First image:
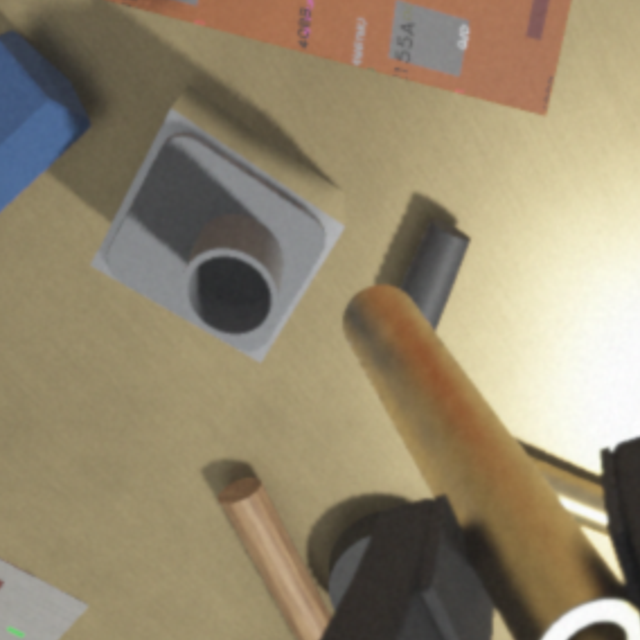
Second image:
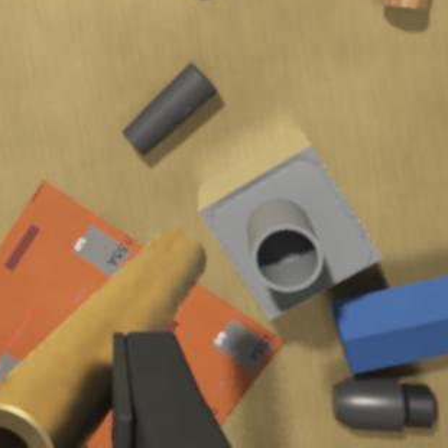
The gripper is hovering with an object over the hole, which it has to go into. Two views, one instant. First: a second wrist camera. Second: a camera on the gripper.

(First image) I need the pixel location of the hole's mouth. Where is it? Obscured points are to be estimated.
(230, 296)
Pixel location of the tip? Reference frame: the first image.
(381, 323)
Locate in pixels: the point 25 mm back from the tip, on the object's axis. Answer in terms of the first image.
(409, 366)
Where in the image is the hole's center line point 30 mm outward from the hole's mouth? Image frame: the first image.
(218, 341)
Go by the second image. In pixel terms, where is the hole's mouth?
(287, 258)
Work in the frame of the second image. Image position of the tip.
(176, 258)
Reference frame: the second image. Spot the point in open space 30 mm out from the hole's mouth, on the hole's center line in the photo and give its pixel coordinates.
(297, 293)
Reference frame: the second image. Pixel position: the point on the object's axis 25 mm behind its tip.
(156, 281)
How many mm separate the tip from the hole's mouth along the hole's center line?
31 mm
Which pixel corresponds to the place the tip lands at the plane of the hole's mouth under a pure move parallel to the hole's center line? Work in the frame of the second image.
(180, 226)
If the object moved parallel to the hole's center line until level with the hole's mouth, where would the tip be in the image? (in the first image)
(376, 279)
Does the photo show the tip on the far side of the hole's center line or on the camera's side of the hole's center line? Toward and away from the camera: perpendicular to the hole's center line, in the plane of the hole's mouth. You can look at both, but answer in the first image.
camera's side
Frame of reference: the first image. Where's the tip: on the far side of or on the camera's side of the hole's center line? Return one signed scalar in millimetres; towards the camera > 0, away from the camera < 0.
10
